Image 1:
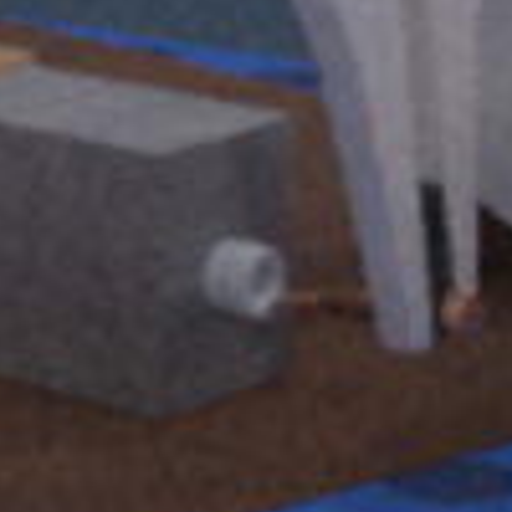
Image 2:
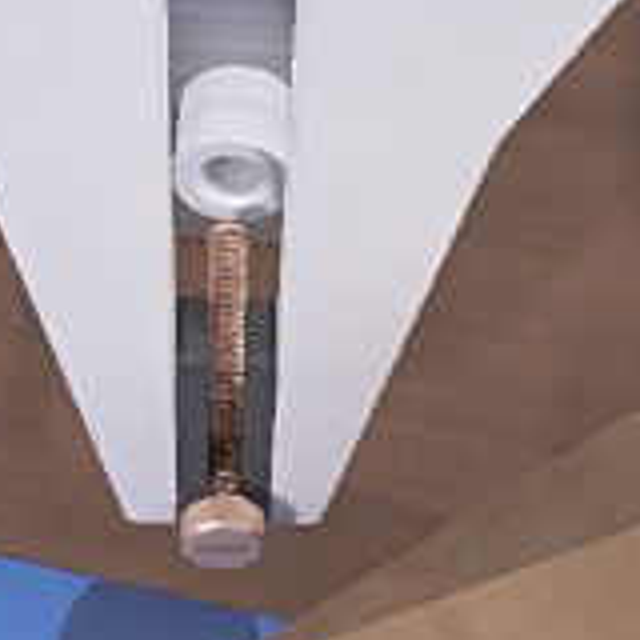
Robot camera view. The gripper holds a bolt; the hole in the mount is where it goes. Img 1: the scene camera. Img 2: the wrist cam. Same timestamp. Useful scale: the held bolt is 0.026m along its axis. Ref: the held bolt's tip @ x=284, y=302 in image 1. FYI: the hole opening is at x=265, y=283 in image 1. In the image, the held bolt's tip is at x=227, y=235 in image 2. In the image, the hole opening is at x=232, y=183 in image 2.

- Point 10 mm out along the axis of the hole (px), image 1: x=332, y=298
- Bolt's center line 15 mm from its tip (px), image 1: x=390, y=308
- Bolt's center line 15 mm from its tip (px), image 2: x=225, y=409
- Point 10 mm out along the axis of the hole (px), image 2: x=220, y=307
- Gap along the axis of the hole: 3 mm
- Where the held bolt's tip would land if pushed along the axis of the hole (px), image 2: x=231, y=199
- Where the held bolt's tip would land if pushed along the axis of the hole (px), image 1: x=265, y=298
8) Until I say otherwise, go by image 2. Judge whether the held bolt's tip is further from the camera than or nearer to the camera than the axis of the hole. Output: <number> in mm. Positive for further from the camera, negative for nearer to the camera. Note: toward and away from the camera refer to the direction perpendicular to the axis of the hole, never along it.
+2
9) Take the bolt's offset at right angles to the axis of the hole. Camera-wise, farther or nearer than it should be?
Farther
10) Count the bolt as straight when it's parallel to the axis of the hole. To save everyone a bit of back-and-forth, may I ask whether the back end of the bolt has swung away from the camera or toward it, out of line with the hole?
Toward
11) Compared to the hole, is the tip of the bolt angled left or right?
Left.
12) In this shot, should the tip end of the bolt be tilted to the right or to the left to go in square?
It should be tilted to the right.
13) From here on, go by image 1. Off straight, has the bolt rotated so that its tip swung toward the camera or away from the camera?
Toward the camera
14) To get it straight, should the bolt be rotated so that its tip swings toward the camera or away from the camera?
Away from the camera
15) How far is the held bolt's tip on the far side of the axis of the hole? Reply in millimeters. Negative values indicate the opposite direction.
+1
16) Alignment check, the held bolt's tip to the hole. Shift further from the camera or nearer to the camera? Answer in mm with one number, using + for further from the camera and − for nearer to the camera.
-1
